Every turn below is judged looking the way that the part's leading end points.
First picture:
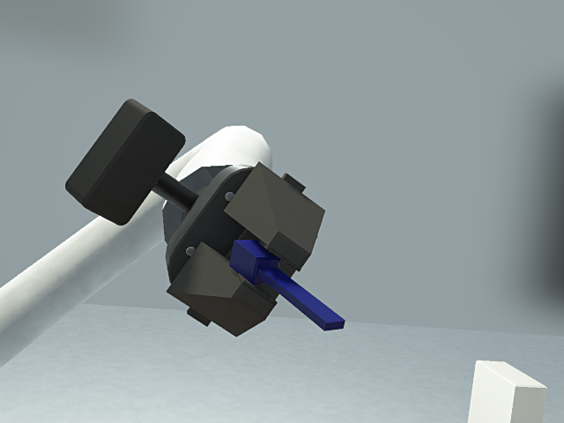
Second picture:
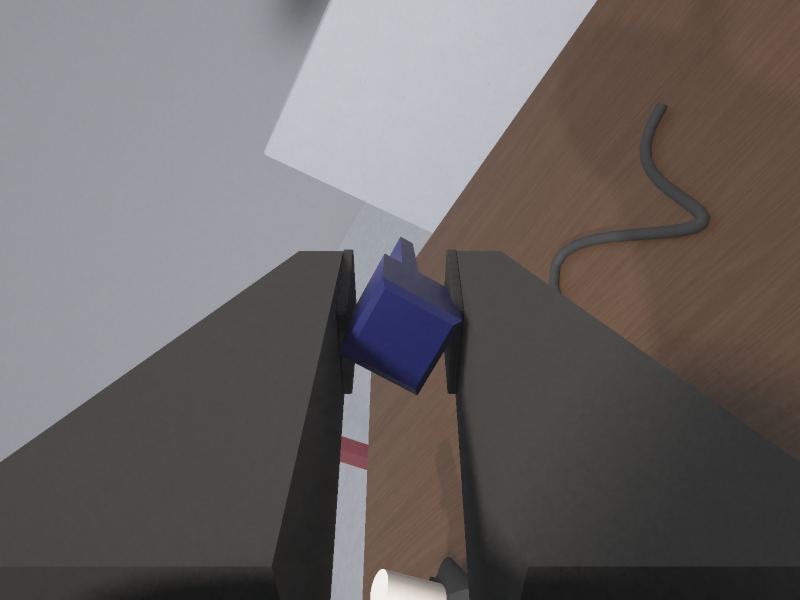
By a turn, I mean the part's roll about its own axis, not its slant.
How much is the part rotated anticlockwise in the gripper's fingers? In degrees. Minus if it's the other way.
-29.1
